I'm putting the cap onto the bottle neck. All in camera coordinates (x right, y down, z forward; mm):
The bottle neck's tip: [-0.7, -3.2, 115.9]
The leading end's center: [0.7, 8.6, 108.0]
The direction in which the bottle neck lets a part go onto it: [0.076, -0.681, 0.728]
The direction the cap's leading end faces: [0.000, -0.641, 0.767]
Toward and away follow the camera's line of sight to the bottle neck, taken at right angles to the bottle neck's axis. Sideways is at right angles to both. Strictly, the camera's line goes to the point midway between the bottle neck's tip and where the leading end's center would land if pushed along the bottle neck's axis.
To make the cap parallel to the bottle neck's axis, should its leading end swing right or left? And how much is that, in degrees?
4.1° right

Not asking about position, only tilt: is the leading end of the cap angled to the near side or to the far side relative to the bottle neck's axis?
Far side

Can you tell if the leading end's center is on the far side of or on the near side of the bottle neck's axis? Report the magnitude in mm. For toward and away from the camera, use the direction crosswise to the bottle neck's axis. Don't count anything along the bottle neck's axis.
3.1 mm to the far side

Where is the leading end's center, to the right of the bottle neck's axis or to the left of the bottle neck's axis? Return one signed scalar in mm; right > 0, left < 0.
2.7
